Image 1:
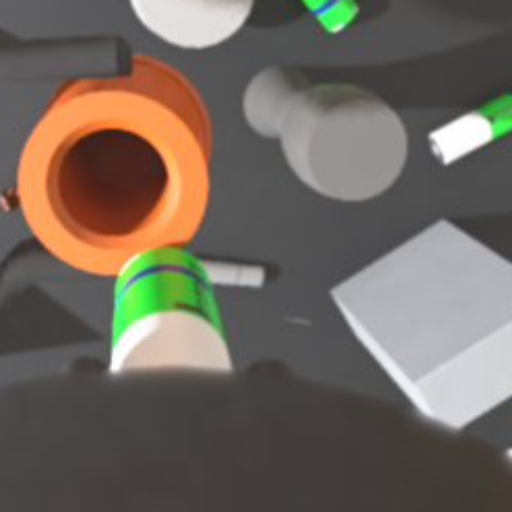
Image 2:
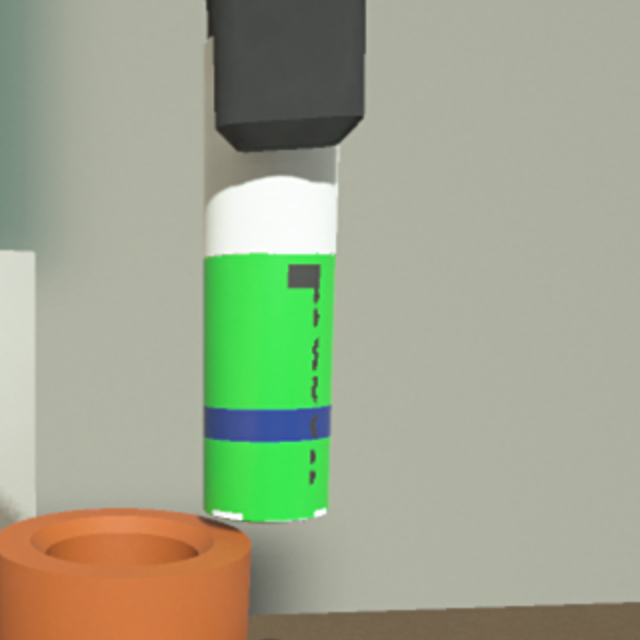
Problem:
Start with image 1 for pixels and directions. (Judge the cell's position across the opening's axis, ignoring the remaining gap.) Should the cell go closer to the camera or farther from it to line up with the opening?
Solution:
Closer
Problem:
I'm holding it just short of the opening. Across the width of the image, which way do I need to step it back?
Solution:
To the left.
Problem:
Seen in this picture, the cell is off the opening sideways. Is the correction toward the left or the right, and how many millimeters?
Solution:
Toward the left, 9.8 mm
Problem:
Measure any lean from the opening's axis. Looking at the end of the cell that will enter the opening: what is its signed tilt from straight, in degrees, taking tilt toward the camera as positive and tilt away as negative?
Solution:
-2°
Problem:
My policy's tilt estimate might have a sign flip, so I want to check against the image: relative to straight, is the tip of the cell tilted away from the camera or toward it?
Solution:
The tip is tilted away from the camera.
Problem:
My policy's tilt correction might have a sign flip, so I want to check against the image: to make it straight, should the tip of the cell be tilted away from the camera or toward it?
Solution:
The tip should be tilted toward the camera.
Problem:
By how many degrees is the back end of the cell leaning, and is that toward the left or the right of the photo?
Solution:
3°, toward the right.
